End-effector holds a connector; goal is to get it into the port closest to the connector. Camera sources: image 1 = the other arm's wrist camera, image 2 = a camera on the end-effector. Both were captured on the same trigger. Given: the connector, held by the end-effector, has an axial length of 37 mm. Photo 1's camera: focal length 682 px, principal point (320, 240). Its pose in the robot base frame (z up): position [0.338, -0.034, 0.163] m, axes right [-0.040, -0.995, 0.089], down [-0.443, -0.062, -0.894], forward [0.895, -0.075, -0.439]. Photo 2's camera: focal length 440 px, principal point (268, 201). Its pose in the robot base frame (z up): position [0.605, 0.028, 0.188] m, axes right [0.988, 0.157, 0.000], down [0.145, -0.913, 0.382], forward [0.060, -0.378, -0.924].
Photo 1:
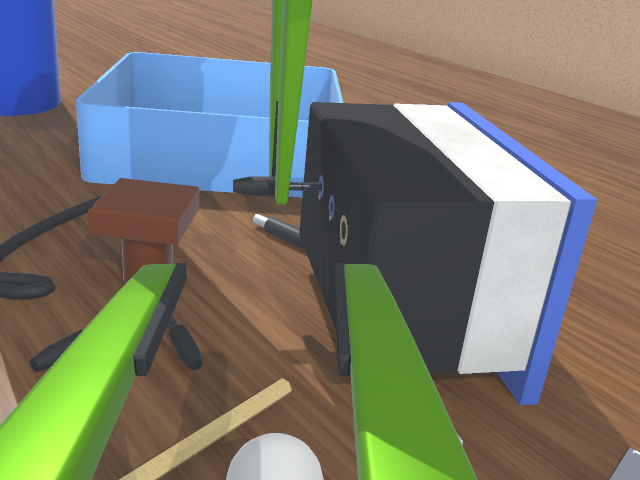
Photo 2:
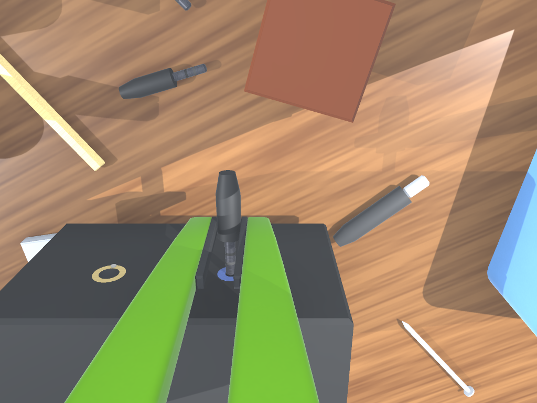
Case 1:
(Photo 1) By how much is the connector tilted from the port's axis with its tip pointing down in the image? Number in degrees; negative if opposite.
0
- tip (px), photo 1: (320, 186)
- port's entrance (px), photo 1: (321, 186)
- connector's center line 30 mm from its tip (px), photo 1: (249, 186)
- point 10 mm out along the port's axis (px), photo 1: (297, 186)
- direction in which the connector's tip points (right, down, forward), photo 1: [0.98, -0.01, 0.21]
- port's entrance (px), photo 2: (231, 273)
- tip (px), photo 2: (231, 273)
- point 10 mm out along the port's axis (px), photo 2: (230, 247)
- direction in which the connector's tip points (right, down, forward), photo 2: [0.00, 0.92, 0.38]
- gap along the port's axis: 0.2 mm
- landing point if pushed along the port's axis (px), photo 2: (231, 273)
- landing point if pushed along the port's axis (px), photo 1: (321, 186)
